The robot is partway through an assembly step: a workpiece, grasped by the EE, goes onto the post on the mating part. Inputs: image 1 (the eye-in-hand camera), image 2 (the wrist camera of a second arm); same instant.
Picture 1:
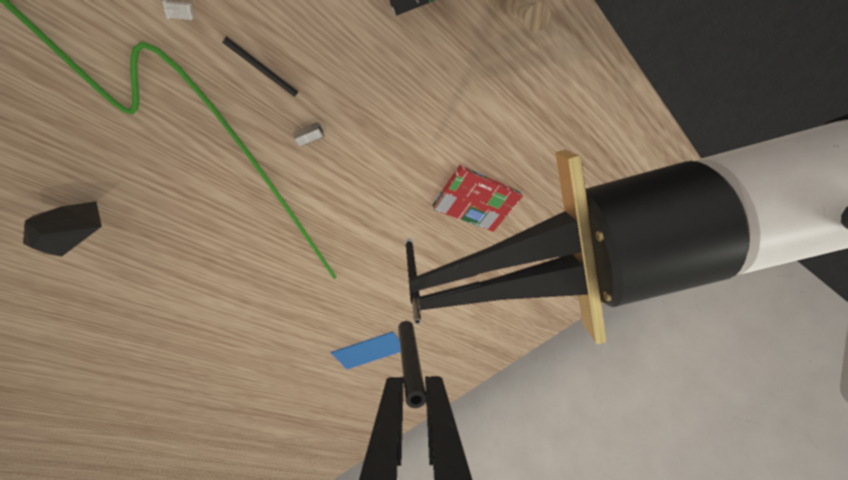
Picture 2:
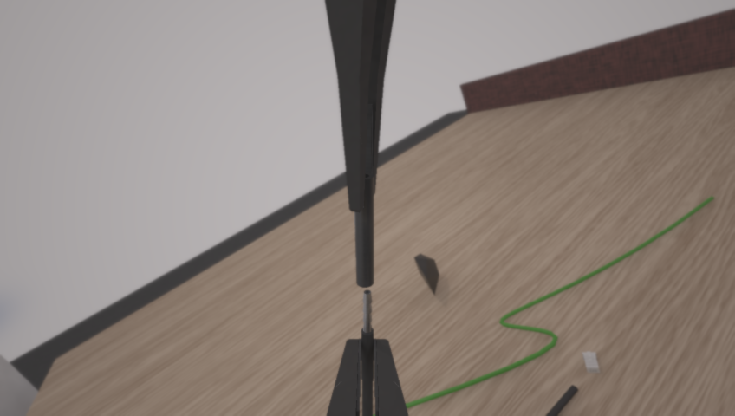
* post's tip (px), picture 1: (417, 321)
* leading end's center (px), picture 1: (405, 327)
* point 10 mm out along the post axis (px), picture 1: (418, 332)
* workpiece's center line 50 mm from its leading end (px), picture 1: (415, 398)
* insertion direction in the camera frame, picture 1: [-0.07, -0.34, 0.94]
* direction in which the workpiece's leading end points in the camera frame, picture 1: [-0.12, -0.34, 0.93]
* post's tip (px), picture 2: (367, 292)
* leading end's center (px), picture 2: (365, 282)
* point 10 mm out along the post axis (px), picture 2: (367, 272)
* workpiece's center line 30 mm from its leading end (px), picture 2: (364, 223)
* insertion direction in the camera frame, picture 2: [0.00, 0.93, 0.38]
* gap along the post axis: 0.3 mm
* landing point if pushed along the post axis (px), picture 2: (365, 283)
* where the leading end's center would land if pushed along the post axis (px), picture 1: (405, 326)
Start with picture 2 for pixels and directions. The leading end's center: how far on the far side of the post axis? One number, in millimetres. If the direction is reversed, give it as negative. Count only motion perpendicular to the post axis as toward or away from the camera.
6.5
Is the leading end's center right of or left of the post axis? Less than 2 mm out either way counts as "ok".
ok
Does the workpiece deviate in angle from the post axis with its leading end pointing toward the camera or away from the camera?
away
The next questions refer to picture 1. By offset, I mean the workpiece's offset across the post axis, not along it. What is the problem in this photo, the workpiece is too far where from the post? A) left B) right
A
